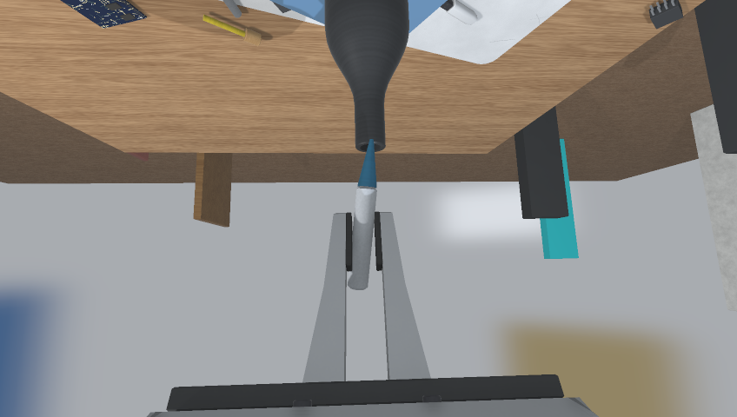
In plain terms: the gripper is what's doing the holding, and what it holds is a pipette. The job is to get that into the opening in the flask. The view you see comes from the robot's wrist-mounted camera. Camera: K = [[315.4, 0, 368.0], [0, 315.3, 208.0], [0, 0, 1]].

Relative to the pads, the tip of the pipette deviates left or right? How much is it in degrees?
right, 7 deg
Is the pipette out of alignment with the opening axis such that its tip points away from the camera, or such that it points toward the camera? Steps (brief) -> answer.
If it were straight, the pipette would be seen about 69° from end-on
It's seen about 77° from end-on
Its rear end leans 77 - 69 = 8° away from the camera, so its tip points toward the camera
Answer: toward
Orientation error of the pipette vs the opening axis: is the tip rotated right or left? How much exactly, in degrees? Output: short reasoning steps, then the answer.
Tip at (371, 139)
50 mm back along its center line: (359, 265)
If it were straight, that would be at (375, 267)
The difference has a component of 16.1 px left
At about 2.6 px/mm, that's 16.1 / 2.6 = 6.2 mm
Its rear end leans asin(6.2 / 50) = 7° that way, so its tip points right
Answer: right, 7 deg
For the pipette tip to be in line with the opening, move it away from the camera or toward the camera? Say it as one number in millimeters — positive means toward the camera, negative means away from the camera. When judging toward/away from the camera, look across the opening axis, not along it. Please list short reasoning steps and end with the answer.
Tip at (371, 139), opening at (370, 147)
Gap along the axis ≈ 1.3 mm
Pushed straight in, it lands at (371, 136)
Its miss has a component of 11.4 px toward the camera
Scale that way ≈ 0.85 px/mm
Offset = 11.4 / 0.85 = 13.4 mm
Answer: -13.4
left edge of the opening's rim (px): (359, 148)
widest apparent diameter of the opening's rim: 22 px
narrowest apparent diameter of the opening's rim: 7 px
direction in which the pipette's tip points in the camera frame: [0.10, -1.00, 0.01]
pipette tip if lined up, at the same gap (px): (370, 150)
